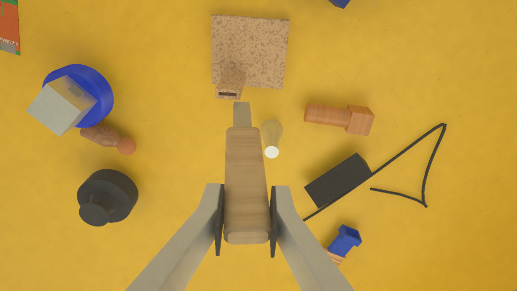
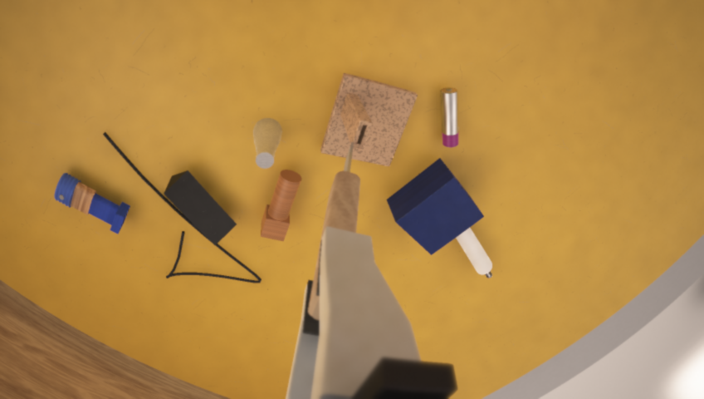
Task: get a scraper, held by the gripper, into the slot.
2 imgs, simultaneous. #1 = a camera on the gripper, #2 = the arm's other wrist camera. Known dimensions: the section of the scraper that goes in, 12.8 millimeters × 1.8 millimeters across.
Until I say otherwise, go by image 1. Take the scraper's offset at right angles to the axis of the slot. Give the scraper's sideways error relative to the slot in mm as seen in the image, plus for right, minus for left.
+12.0 mm
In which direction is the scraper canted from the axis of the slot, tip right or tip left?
Left
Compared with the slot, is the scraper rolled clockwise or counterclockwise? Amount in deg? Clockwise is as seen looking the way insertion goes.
1° counterclockwise
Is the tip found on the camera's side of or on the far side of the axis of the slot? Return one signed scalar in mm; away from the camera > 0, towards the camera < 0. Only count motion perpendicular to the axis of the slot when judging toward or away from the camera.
1.8
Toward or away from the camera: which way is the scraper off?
Away from the camera
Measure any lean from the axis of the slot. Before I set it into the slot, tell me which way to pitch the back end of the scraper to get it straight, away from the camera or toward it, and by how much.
Toward the camera by 9°
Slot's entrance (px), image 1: (227, 94)
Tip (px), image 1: (241, 102)
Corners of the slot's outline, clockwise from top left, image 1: (218, 92), (236, 93), (236, 96), (218, 95)
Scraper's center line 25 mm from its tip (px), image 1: (242, 120)
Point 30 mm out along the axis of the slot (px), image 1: (221, 108)
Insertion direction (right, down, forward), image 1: [0.04, -0.46, 0.88]
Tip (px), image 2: (349, 149)
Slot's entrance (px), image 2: (362, 135)
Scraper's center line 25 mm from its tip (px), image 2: (346, 171)
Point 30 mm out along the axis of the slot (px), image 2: (371, 157)
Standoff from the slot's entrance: 1.2 mm
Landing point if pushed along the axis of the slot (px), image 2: (349, 148)
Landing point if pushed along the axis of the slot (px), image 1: (241, 101)
